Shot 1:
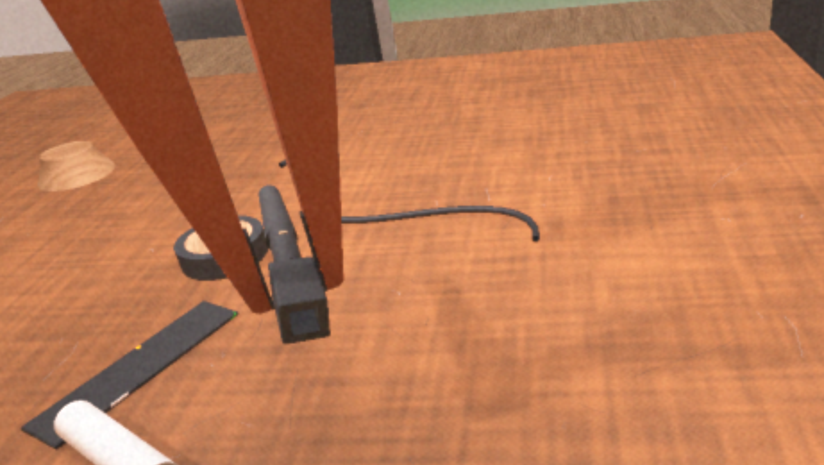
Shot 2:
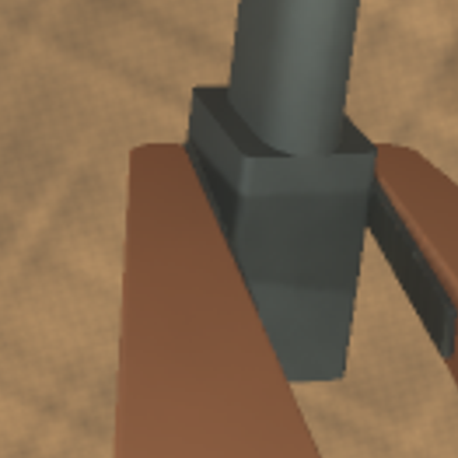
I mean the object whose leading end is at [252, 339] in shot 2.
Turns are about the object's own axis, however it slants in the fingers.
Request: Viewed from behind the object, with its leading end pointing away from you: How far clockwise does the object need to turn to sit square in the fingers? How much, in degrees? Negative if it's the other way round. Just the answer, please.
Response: 10

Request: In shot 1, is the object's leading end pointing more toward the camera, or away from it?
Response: toward

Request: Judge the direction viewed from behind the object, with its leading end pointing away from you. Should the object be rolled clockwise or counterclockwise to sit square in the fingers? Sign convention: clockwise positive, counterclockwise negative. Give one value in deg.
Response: 10

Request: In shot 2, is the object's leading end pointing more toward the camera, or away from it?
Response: away
